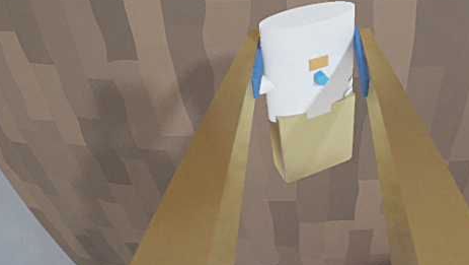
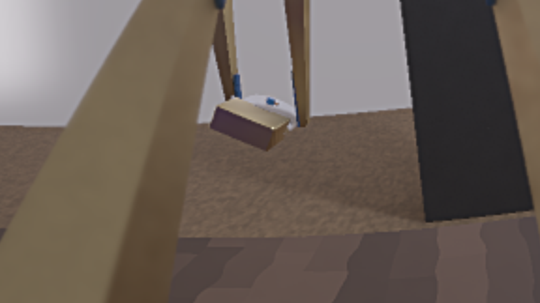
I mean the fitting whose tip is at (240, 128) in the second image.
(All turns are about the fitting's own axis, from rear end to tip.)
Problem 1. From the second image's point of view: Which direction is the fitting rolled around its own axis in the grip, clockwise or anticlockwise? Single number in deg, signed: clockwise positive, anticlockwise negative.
26

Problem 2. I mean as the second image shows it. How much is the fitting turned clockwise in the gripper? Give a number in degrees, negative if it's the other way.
26

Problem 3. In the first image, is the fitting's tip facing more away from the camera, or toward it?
Away
